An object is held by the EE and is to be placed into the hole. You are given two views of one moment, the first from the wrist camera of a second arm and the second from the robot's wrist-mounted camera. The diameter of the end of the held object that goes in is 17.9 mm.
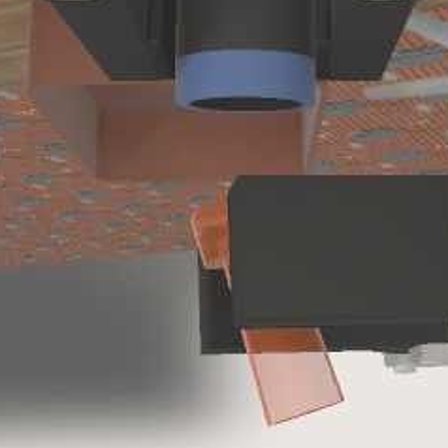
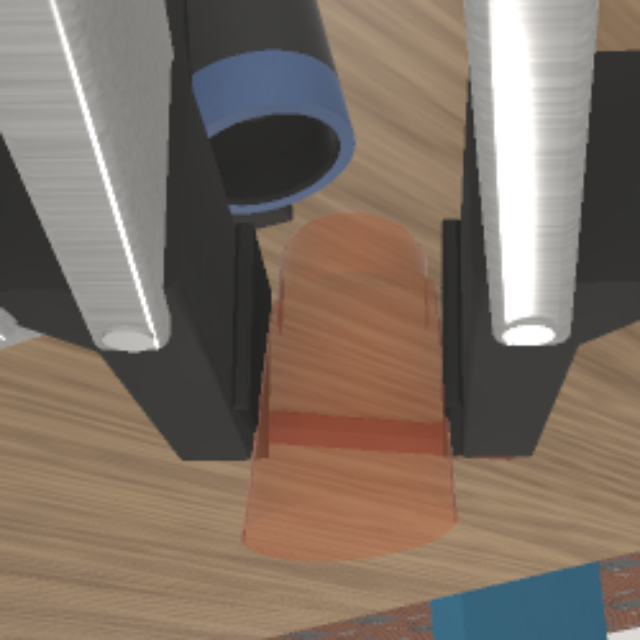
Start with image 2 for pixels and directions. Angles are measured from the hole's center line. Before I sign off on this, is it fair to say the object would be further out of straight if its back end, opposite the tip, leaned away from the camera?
No
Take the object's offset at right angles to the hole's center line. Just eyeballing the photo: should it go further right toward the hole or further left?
It should go further left.
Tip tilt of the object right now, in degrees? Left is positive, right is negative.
-13°
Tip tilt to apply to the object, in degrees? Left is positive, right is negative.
+13°
